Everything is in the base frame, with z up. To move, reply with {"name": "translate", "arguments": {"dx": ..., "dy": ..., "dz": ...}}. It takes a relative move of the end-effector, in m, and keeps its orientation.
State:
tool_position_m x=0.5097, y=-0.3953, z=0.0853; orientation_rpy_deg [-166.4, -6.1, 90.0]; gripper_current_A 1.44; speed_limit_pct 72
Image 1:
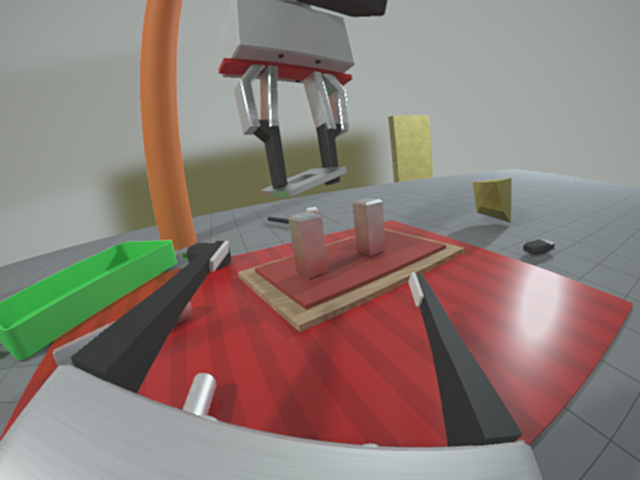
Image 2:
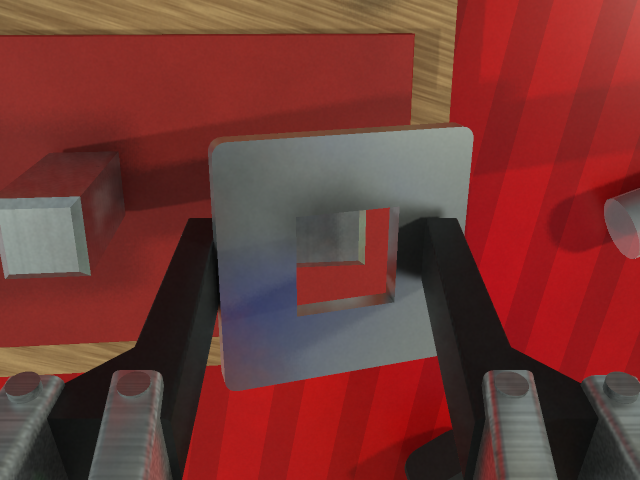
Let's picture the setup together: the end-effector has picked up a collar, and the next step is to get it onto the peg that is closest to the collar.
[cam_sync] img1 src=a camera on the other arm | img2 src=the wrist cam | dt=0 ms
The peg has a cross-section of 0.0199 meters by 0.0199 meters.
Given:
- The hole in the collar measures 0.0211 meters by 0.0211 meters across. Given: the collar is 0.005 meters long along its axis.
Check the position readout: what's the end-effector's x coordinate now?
0.5097 m
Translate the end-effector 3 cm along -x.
{"name": "translate", "arguments": {"dx": -0.0300, "dy": 0.0000, "dz": 0.0000}}
